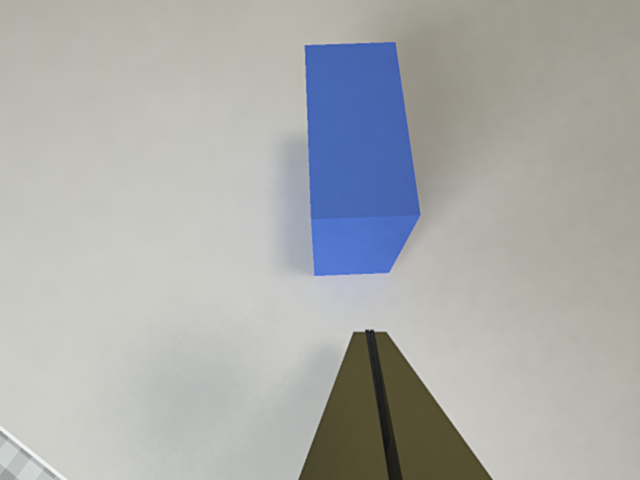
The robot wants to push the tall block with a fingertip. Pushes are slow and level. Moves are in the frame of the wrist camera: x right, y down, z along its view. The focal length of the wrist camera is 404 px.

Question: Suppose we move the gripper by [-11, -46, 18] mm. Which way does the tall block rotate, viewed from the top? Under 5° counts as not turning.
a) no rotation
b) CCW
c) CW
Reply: c
